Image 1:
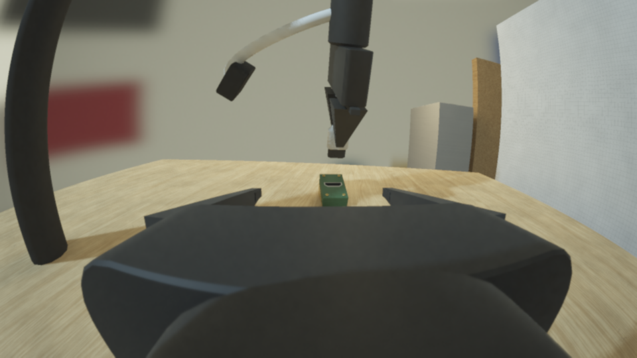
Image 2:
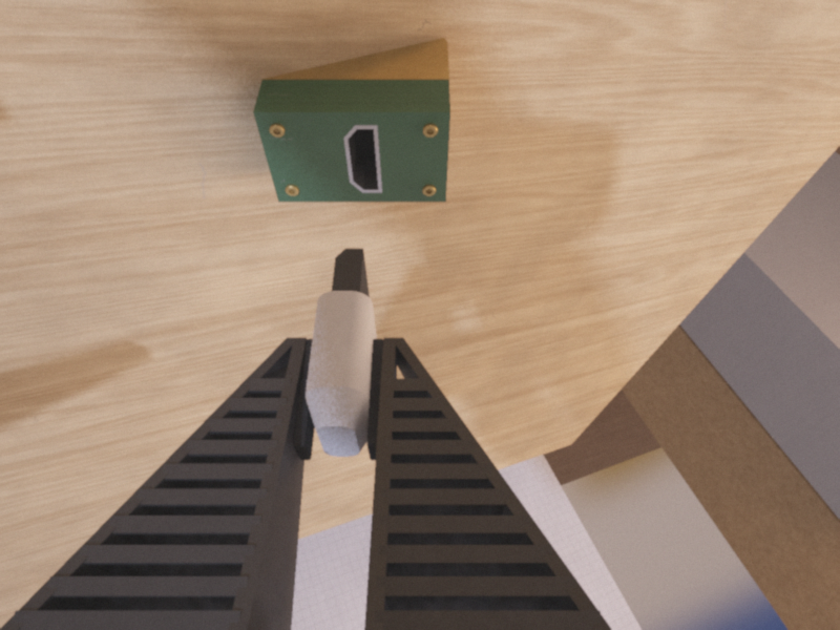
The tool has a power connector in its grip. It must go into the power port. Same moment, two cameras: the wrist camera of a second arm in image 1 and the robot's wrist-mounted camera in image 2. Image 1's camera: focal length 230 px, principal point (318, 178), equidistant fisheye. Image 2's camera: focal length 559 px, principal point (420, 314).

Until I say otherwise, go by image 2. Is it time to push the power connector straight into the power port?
Yes. It's lined up and straight, so guide it straight in.
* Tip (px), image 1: (336, 156)
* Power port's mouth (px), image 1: (333, 184)
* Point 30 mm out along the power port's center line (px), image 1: (335, 166)
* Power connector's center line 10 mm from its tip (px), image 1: (337, 150)
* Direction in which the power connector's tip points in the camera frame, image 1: [-0.06, 0.81, 0.59]
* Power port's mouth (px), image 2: (363, 161)
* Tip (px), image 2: (353, 276)
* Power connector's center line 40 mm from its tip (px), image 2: (340, 425)
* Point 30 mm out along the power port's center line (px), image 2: (356, 235)
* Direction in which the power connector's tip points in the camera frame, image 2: [0.00, -0.82, 0.57]
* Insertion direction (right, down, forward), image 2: [0.00, -0.82, 0.57]
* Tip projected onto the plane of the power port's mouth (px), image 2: (363, 160)
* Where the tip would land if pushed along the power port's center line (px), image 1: (333, 184)
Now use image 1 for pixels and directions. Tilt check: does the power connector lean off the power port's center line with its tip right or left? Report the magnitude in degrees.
0°
